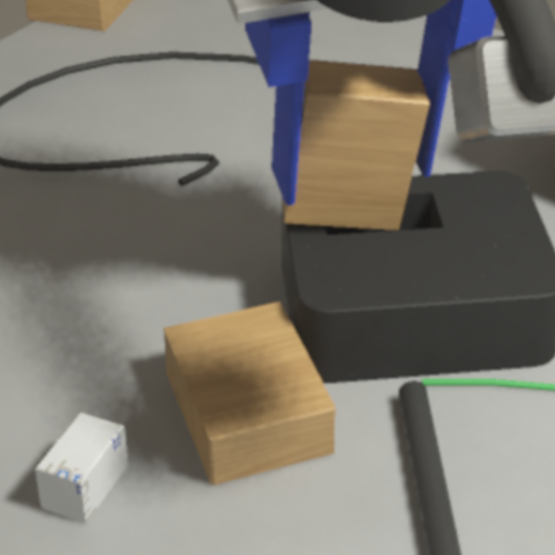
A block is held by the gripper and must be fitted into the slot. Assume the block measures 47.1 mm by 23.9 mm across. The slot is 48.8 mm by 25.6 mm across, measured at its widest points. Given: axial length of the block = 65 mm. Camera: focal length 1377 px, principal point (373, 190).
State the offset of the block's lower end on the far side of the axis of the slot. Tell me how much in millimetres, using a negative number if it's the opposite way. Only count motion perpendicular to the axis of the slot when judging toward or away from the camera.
-4

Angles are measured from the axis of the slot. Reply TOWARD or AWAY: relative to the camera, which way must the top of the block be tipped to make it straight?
AWAY

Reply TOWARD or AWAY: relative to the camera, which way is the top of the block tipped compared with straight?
TOWARD

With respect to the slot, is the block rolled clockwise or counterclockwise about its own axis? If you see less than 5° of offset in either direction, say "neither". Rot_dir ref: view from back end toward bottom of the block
neither

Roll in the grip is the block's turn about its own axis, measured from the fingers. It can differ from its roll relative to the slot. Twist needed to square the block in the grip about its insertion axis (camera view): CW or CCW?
CCW

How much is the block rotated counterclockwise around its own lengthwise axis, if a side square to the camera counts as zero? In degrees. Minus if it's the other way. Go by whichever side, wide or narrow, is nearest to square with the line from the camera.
13

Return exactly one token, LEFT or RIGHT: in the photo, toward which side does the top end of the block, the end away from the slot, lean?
RIGHT

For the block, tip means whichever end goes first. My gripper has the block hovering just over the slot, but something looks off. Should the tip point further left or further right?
Further right.

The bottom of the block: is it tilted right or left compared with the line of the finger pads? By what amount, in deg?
9° left

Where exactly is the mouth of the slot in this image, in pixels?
(380, 213)

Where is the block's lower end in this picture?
(339, 209)

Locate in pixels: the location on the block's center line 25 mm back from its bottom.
(348, 161)

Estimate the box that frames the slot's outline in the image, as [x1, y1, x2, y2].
[319, 192, 444, 235]

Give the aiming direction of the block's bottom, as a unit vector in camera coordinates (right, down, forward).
[-0.17, 0.78, 0.61]

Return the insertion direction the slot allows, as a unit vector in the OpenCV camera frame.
[-0.03, 0.82, 0.57]

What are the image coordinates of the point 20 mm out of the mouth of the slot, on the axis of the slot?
(382, 173)

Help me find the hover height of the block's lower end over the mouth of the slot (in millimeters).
4

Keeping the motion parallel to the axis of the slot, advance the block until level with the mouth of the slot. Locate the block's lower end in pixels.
(338, 217)

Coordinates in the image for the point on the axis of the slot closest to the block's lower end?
(381, 205)

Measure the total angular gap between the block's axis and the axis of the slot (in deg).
9
